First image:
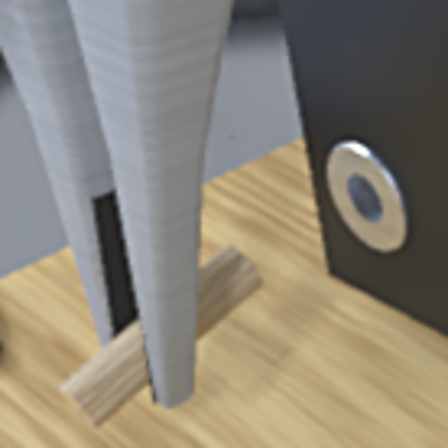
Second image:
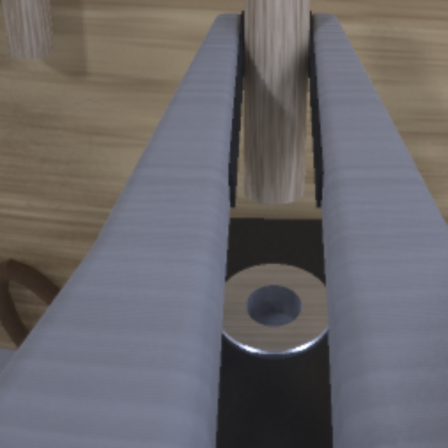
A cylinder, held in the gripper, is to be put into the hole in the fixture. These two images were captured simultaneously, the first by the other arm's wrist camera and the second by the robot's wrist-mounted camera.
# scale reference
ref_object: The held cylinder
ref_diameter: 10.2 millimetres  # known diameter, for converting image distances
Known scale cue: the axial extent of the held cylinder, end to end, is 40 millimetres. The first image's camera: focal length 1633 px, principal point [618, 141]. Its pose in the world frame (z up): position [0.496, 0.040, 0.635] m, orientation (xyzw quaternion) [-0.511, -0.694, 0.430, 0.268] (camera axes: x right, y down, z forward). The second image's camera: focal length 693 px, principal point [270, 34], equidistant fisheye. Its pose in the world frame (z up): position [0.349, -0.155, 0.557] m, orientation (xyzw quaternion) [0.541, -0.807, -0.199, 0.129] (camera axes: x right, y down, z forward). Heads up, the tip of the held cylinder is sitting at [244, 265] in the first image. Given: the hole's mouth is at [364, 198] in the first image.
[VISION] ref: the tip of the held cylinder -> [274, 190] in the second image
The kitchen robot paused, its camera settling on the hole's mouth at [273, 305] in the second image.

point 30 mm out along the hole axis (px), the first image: [244, 265]
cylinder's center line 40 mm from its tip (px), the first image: [76, 408]
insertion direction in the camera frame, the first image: [0.67, -0.40, 0.63]
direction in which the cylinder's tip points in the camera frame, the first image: [0.64, -0.60, 0.49]
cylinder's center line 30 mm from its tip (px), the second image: [276, 15]
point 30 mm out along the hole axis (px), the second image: [274, 191]
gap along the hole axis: 30 mm
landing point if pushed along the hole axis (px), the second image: [273, 305]
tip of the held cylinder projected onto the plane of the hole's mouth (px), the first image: [365, 198]
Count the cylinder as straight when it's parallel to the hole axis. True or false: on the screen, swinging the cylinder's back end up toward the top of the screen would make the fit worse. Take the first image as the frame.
False
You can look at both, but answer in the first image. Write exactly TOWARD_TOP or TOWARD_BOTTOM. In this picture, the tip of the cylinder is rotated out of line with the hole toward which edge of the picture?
TOWARD_TOP
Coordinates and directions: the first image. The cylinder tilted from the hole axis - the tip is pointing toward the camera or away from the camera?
toward
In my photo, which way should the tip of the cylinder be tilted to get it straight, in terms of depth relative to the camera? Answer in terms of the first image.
Away from the camera
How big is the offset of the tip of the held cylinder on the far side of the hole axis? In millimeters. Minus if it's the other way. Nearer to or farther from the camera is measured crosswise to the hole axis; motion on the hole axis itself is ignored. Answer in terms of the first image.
0
